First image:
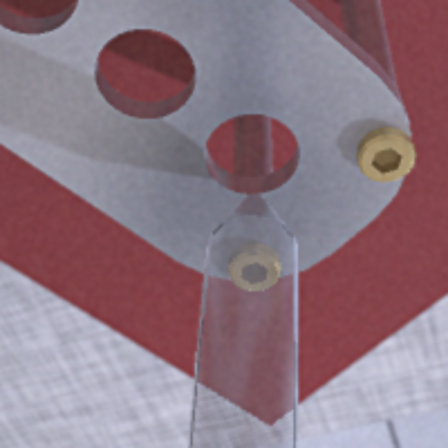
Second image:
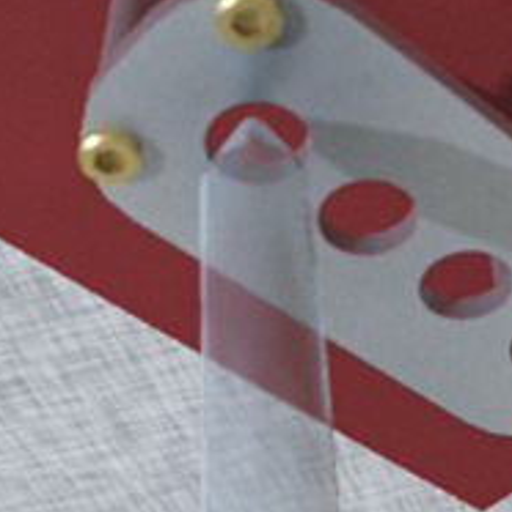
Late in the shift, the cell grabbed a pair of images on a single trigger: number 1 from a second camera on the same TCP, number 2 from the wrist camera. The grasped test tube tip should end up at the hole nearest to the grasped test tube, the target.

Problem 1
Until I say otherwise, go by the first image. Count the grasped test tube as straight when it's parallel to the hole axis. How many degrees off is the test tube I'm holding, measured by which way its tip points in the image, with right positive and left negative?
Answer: 2.3°
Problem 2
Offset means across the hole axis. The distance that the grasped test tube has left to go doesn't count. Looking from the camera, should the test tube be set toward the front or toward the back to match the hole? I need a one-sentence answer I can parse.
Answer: It should be set toward the front.
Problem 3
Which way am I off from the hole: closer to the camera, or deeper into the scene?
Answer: Deeper into the scene.
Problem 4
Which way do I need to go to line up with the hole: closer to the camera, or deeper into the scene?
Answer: Closer to the camera.
